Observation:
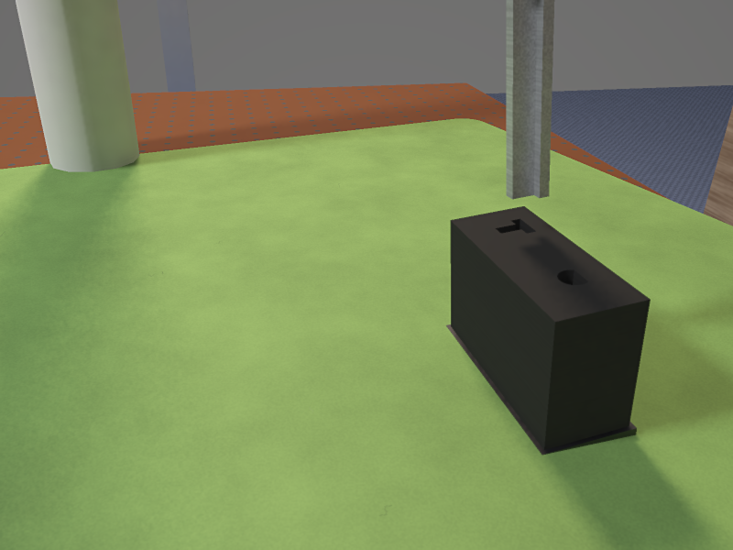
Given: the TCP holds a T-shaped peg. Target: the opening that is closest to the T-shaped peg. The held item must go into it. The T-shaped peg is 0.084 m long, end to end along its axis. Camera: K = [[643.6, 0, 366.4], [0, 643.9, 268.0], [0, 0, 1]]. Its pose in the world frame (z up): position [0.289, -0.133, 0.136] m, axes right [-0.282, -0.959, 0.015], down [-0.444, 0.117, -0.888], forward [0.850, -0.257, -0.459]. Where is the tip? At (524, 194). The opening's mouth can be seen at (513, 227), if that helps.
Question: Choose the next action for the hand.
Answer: Tilt the T-shaped peg's tail end 2° to the right and 4° nearer to the camera, pivoting on its tip. Shift the T-shaped peg 3.3 mm to the left and 3.2 mm further from the camera. Then guide it straight in.
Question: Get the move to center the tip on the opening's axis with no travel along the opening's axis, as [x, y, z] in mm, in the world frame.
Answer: [4.4, 1.3, -0.1]
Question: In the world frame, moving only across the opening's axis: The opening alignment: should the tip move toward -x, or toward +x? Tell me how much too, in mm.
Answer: +x, 4.4 mm
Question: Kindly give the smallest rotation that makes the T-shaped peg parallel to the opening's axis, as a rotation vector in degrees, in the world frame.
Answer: [0, -4, 0]
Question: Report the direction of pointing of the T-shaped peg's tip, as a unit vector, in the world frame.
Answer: [-0.07, -0.09, -0.99]
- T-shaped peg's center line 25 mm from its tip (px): (525, 118)
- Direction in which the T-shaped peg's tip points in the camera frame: [0.09, 0.90, 0.42]
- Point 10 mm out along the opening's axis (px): (514, 201)
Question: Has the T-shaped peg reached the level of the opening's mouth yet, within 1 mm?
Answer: No
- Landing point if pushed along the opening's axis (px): (522, 232)
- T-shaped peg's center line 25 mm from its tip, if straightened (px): (528, 119)
